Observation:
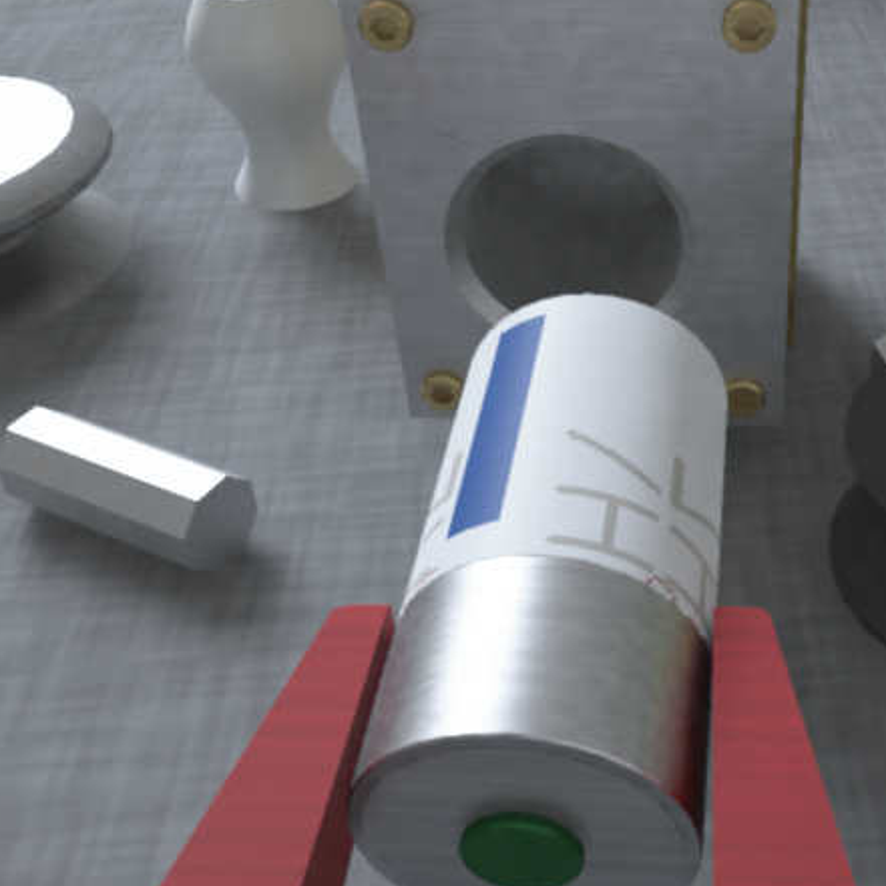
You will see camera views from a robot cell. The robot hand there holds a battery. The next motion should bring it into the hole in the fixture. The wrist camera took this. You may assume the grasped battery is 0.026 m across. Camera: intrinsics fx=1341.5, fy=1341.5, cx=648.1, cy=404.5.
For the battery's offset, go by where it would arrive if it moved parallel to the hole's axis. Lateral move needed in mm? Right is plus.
-6.2 mm
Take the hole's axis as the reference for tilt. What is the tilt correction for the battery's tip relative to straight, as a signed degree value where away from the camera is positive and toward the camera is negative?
+3°
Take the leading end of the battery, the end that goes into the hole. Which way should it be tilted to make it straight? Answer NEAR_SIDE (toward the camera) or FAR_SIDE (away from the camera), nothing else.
FAR_SIDE
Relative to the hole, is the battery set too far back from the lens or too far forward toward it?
Too far forward toward the lens, 8.0 mm.
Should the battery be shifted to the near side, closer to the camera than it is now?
No
